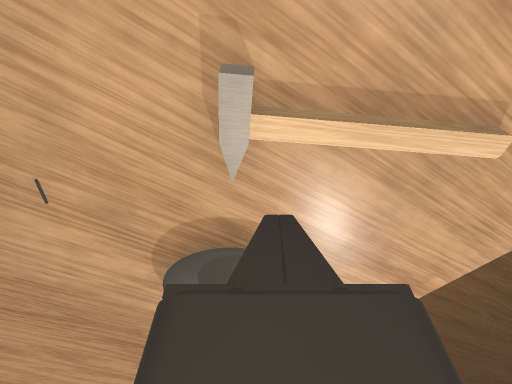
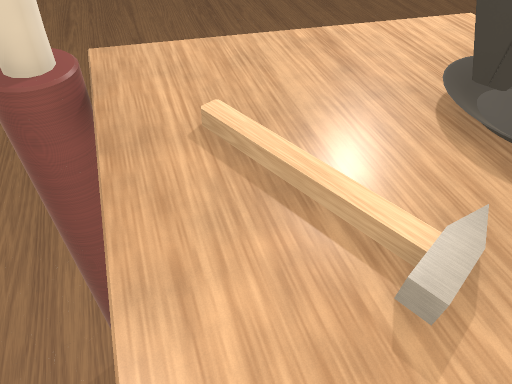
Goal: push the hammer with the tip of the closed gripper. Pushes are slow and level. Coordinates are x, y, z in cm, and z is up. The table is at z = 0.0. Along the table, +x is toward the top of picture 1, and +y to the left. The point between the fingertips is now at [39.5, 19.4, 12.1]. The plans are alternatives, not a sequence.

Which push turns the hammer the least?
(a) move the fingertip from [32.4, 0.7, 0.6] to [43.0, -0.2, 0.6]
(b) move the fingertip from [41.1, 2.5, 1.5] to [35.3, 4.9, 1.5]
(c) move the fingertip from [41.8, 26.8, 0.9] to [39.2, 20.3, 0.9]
(c)

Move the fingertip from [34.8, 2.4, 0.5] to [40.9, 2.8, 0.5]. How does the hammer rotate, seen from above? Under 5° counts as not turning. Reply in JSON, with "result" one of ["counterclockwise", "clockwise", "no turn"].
{"result": "counterclockwise"}

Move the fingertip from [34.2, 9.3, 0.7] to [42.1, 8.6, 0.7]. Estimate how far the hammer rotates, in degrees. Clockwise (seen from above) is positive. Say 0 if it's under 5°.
-23

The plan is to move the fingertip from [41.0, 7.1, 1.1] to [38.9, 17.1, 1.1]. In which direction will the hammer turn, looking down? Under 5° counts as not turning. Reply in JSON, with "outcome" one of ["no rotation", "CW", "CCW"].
{"outcome": "CW"}

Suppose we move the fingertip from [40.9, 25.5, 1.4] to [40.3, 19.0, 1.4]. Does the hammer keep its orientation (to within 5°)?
No.
